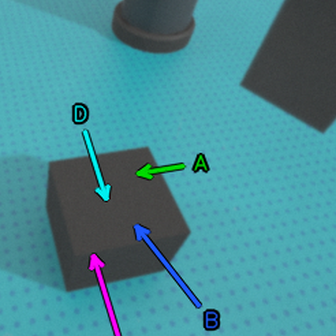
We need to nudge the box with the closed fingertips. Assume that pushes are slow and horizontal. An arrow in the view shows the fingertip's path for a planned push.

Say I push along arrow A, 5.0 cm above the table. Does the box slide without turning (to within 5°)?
No
